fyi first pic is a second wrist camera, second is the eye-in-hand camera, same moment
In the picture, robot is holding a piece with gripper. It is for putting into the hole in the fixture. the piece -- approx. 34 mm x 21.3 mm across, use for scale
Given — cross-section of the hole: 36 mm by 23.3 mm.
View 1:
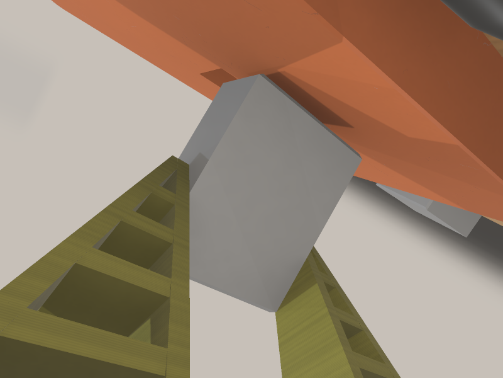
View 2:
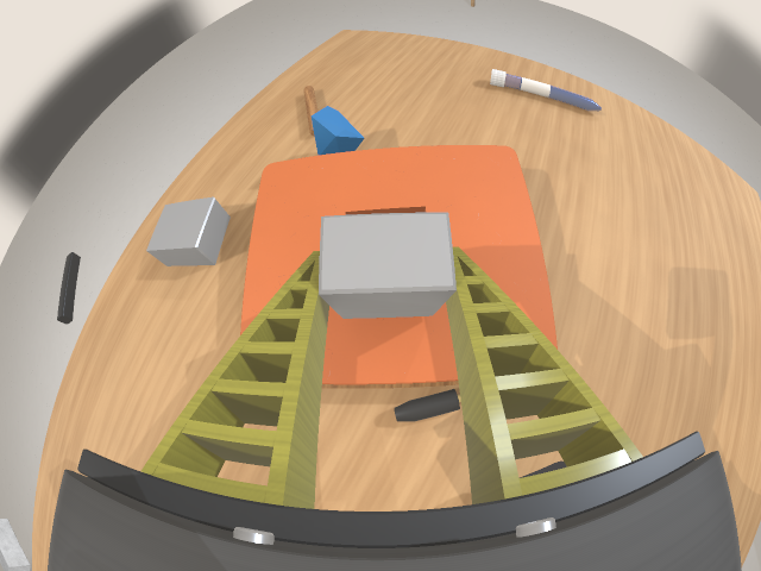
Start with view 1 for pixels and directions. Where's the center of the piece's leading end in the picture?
[293, 117]
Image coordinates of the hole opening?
[256, 102]
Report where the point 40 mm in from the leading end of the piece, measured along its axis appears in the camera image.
[212, 256]
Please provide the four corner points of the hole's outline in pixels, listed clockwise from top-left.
[199, 73], [221, 68], [316, 132], [281, 126]
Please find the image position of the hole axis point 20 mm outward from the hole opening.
[227, 157]
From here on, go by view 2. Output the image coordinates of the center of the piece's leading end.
[387, 290]
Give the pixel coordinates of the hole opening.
[385, 231]
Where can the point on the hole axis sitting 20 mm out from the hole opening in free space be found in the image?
[381, 207]
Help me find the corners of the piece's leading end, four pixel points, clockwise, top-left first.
[345, 267], [426, 265], [429, 314], [345, 316]
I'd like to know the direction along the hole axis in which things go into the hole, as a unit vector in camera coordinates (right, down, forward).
[0.10, 0.28, 0.95]
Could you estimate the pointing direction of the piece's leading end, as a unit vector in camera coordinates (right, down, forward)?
[0.02, 0.24, 0.97]
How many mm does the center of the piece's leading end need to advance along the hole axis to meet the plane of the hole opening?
4 mm
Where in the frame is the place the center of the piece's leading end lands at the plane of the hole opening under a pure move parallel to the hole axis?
[387, 293]
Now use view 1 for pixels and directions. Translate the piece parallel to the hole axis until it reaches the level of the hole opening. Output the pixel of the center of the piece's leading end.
[300, 103]
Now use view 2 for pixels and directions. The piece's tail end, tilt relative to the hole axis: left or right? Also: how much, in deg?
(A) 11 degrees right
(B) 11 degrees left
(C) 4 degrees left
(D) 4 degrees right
D
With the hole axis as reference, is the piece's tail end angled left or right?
Right
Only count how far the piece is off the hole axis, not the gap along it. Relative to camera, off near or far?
Near
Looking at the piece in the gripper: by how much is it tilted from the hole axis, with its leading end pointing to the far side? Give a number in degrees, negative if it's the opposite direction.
4
